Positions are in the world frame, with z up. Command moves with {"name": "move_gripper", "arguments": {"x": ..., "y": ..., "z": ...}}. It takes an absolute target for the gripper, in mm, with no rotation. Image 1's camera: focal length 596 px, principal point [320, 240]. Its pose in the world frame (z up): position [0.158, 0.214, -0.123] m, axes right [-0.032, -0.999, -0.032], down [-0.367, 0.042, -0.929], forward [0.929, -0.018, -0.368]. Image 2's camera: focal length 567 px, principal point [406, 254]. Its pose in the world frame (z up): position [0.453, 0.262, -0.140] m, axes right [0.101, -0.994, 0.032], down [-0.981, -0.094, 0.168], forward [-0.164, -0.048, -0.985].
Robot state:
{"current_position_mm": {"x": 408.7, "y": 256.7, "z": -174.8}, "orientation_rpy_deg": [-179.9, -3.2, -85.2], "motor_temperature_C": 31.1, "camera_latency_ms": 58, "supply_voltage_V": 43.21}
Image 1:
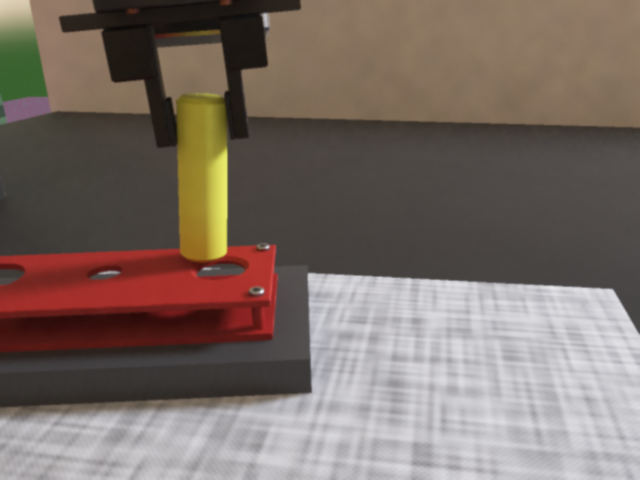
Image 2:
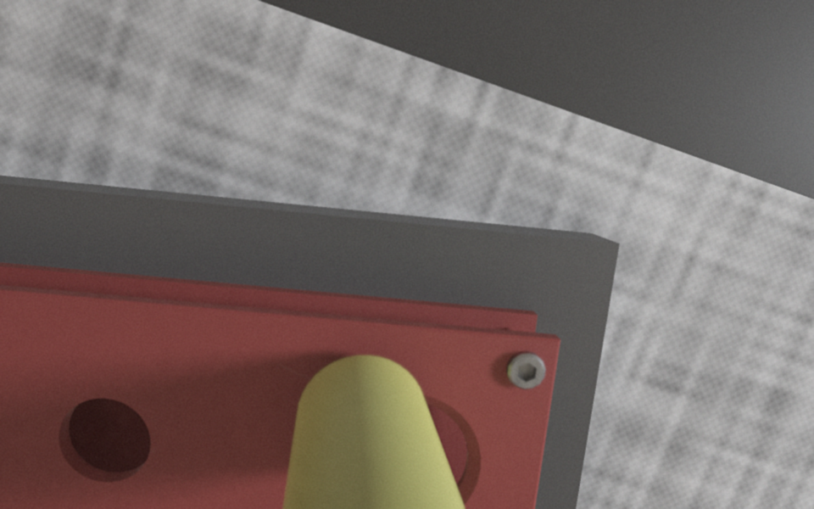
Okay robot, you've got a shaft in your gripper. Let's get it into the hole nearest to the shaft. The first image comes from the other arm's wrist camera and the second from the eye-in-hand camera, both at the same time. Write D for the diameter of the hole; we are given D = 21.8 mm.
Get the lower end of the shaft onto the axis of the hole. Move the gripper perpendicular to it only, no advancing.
{"name": "move_gripper", "arguments": {"x": 398.8, "y": 248.1, "z": -174.8}}

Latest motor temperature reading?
31.1 C

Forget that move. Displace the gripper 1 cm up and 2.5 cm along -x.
{"name": "move_gripper", "arguments": {"x": 383.7, "y": 256.7, "z": -164.8}}
